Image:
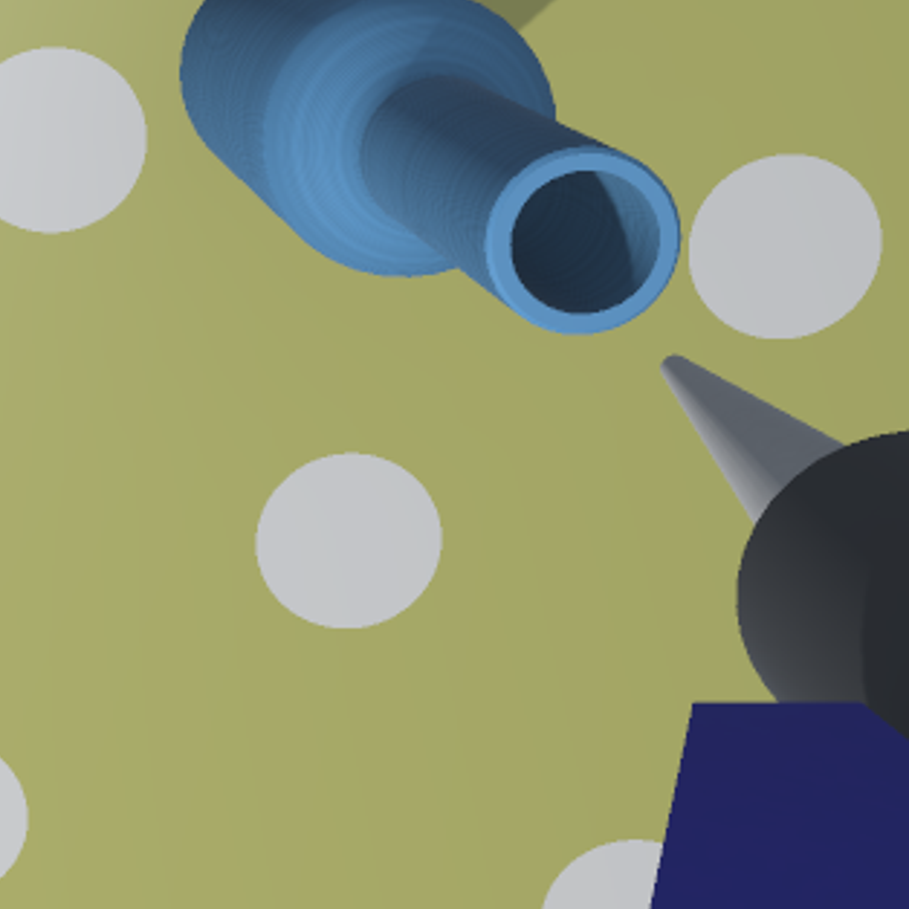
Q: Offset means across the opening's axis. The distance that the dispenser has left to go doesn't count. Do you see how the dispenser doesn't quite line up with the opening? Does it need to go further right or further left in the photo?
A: It needs to go further right.

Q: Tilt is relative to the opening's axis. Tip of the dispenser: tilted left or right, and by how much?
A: Right by 5°

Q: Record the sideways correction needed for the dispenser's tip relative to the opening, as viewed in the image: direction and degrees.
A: Left, 5°

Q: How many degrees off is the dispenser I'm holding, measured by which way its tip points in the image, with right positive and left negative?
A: 5°

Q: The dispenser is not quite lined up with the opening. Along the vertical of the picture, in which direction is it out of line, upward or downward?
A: Downward
